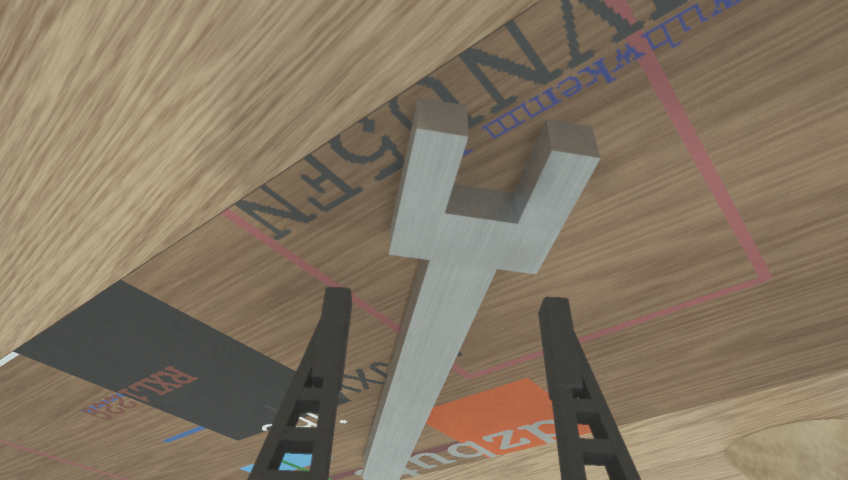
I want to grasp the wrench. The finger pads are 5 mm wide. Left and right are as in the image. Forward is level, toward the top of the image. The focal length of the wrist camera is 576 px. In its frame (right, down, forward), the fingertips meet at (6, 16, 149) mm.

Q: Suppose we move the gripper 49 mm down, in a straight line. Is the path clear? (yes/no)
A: no

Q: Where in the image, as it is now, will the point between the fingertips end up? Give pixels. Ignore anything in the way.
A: (445, 172)

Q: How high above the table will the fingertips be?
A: -13 mm
